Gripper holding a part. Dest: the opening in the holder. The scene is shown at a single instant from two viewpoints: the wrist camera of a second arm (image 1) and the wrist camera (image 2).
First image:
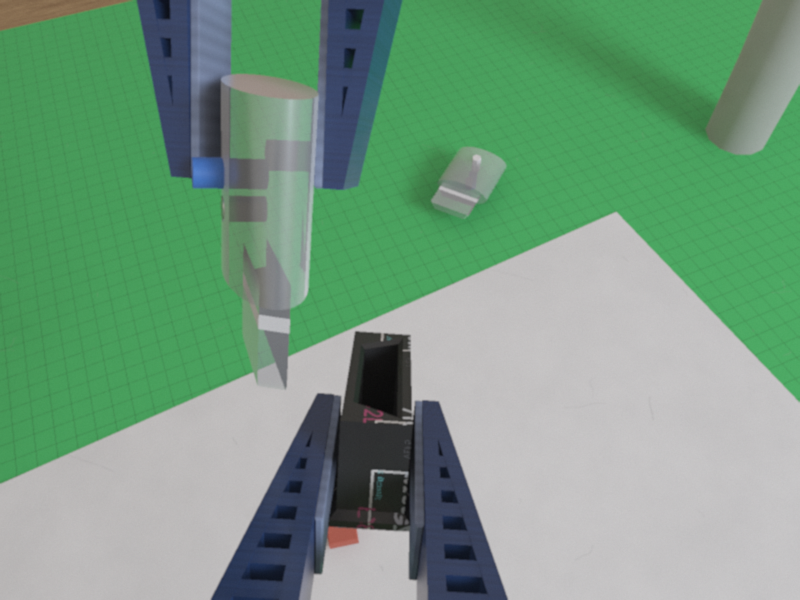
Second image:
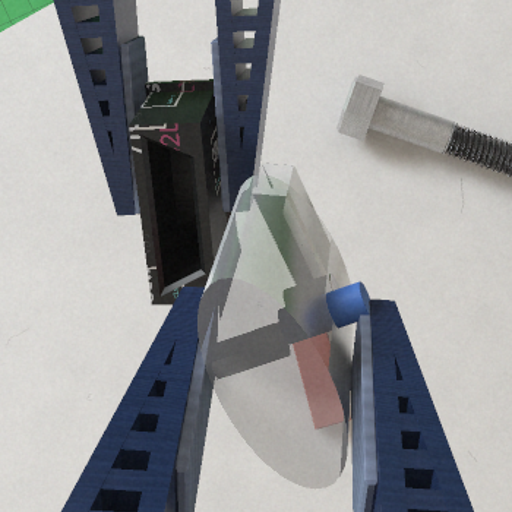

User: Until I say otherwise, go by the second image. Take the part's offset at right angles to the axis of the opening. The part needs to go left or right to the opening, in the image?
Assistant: Left
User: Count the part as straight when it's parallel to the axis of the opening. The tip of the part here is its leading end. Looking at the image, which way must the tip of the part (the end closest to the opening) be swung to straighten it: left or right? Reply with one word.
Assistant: left
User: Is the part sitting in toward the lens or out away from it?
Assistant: in
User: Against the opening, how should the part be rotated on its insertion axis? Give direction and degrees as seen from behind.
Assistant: Clockwise 20°
